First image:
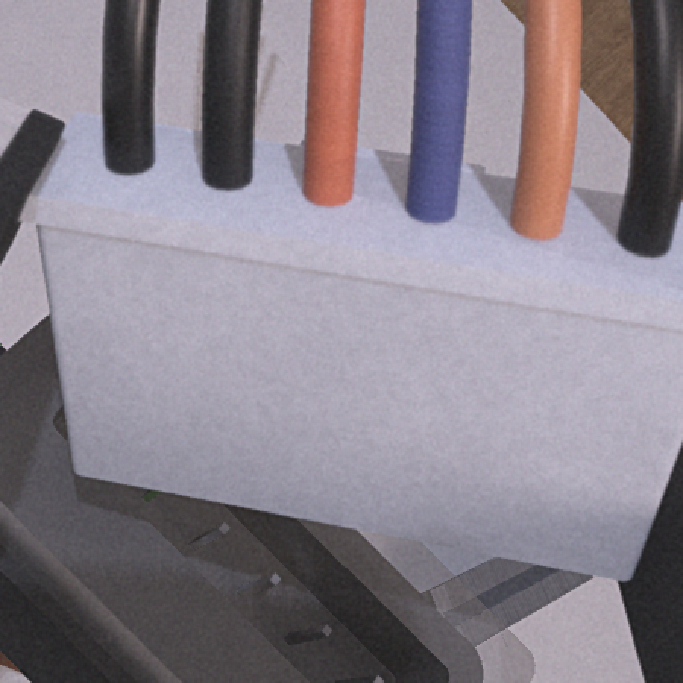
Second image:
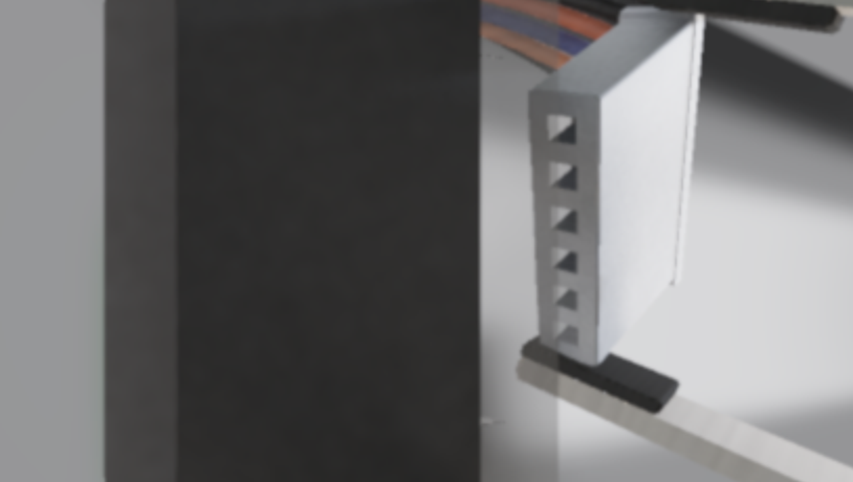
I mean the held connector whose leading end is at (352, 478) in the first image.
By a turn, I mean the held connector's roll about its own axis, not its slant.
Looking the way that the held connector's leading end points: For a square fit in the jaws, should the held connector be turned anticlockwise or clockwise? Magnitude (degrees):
anticlockwise, 8 deg
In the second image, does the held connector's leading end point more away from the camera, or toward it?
toward
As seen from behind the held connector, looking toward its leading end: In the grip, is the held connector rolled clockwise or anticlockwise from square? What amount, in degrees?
clockwise, 8 deg
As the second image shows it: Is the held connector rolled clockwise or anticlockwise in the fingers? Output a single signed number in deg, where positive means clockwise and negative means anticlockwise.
-8
